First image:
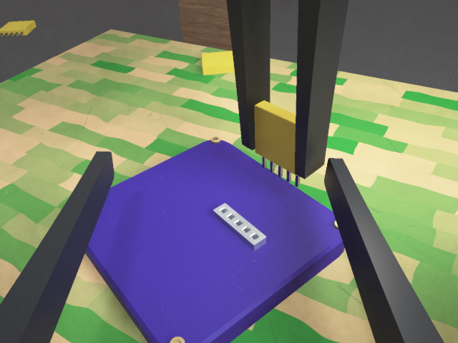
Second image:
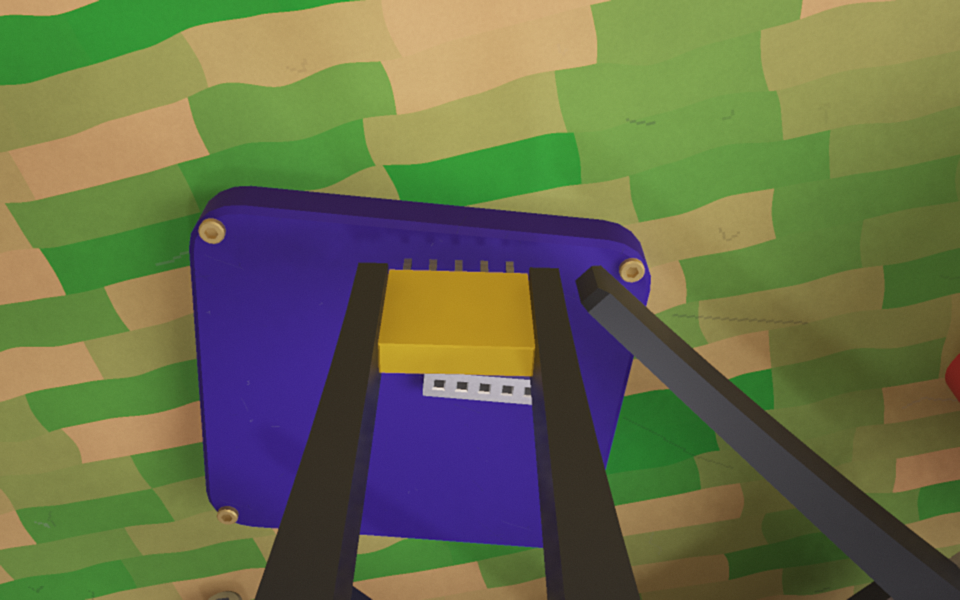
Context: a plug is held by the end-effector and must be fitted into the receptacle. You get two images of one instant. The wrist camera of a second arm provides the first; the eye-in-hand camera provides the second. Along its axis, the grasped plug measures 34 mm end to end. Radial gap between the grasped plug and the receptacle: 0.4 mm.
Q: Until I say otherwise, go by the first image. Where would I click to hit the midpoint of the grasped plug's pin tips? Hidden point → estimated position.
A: (280, 176)
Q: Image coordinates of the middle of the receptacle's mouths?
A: (238, 222)
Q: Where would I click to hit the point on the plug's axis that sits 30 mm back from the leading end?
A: (281, 120)
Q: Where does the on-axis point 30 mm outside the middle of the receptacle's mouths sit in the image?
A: (234, 166)
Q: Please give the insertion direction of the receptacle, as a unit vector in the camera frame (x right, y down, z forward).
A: [0.06, 0.78, 0.62]
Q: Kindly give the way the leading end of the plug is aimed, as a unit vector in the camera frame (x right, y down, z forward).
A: [0.05, 0.79, 0.61]
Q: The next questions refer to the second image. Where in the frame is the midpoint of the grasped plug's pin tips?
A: (458, 263)
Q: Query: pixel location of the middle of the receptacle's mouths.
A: (484, 388)
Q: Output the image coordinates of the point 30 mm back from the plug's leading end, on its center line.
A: (456, 348)
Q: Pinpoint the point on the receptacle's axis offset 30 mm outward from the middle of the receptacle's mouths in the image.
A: (486, 484)
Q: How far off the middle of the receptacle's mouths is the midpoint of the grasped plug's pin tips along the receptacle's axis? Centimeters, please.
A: 0.17 cm
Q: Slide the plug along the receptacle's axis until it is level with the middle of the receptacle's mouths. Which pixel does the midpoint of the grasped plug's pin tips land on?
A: (458, 259)
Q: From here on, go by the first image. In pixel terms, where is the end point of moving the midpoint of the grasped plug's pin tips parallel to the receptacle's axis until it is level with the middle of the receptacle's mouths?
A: (280, 178)
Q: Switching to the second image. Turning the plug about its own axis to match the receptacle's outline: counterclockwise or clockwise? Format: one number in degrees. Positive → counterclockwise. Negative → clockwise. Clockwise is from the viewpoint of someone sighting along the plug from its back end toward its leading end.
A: -4
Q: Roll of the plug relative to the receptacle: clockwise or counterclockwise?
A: Counterclockwise
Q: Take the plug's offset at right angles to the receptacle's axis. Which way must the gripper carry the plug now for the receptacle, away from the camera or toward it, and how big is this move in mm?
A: Away from the camera, 33.2 mm.
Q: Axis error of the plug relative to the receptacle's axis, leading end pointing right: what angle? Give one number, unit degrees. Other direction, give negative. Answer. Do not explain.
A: 0
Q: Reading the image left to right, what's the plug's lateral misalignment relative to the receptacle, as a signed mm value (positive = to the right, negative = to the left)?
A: -5.5 mm
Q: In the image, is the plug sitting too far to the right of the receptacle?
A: No
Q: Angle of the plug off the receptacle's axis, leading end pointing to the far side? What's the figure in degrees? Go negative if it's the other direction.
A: 1
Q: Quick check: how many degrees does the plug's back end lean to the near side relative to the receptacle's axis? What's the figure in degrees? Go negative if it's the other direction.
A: 1
